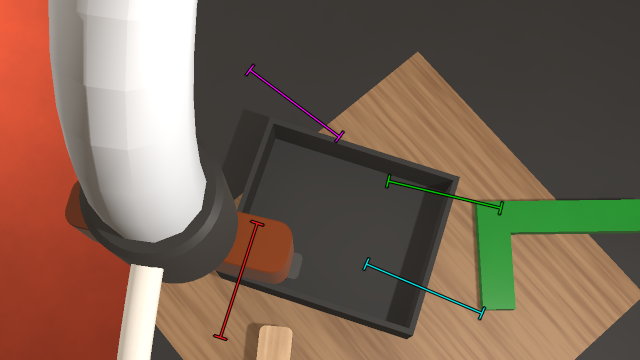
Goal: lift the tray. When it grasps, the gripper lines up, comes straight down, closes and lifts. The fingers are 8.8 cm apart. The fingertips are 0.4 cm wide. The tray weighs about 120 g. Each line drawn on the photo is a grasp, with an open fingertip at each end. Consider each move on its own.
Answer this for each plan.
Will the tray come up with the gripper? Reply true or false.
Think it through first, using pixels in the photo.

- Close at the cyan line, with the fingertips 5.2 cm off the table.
Open fingertips: (366, 264) and (481, 313)
Way in: clear.
Between the pads: nothing. They close 0.9 cm short of it.
Answer: false

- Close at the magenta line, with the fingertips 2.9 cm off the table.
Open fingertips: (249, 69) and (339, 136)
Way in: a finger hits the tray at (345, 140).
Answer: false
